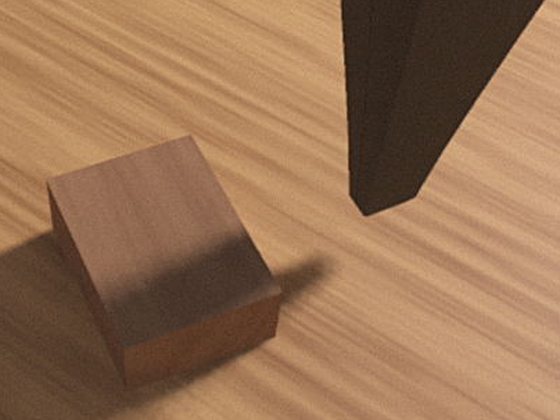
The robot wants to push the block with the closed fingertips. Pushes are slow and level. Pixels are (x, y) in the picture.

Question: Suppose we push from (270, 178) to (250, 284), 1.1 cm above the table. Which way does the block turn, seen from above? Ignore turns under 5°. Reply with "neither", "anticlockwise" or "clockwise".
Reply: clockwise
